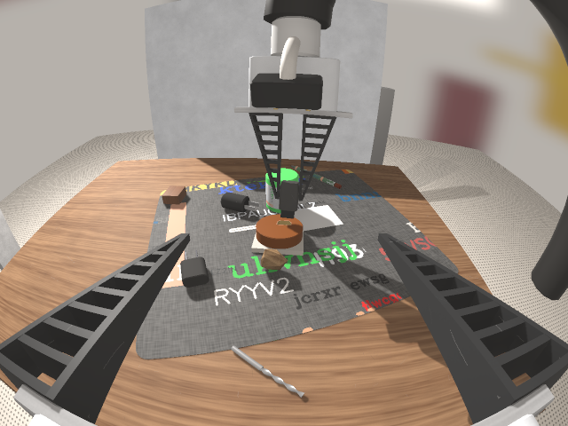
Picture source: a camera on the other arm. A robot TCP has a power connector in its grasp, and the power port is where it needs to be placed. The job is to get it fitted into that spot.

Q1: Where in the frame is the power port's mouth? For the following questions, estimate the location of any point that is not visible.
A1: (284, 222)
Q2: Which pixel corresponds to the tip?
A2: (287, 216)
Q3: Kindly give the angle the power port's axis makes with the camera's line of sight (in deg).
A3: 59.8
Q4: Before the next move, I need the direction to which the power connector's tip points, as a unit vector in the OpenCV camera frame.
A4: [-0.06, 0.92, 0.38]
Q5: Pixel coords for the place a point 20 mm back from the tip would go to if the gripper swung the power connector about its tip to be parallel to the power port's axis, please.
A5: (288, 202)
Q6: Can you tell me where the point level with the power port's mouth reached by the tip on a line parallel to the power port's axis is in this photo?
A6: (287, 222)
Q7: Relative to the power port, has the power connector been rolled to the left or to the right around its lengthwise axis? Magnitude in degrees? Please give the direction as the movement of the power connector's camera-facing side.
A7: Can't tell exactly from this view: probably between 35.0° left and 0.0°. I'd look again from closer, or from another side.
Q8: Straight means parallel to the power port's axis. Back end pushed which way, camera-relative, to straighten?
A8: Toward the camera.
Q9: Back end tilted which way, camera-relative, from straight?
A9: Away from the camera.
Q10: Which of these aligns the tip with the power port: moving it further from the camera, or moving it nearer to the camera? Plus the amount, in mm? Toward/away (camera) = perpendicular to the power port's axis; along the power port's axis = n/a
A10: Hard to tell from this view: probably between 6 mm nearer and 6 mm further. I'd look again from closer, or from another side.
